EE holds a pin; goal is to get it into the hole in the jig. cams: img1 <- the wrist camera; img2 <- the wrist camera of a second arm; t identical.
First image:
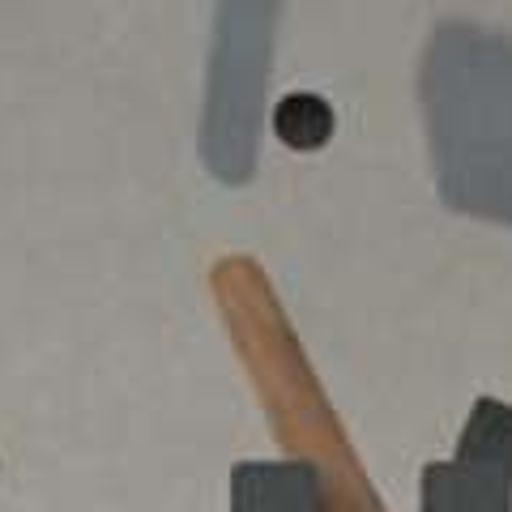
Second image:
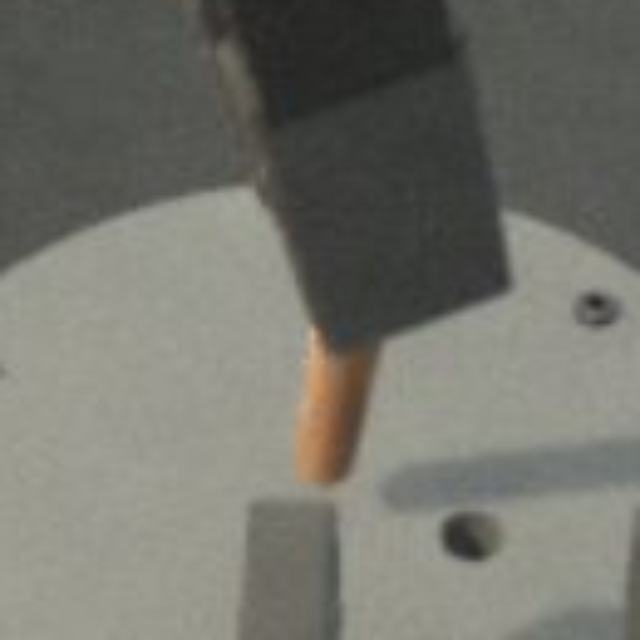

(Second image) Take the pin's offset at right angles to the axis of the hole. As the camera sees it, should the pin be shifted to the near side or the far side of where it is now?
the near side
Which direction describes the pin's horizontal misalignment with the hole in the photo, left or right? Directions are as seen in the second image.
Left
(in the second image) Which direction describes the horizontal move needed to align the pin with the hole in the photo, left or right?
Right
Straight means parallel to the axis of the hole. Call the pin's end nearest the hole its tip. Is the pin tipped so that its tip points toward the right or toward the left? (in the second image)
Its tip points toward the left.
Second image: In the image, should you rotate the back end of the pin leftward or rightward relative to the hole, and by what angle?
Leftward, 6°
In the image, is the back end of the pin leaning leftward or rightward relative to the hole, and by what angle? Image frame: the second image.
Rightward, 6°
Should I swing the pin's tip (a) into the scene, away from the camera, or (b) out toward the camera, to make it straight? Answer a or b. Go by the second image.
b
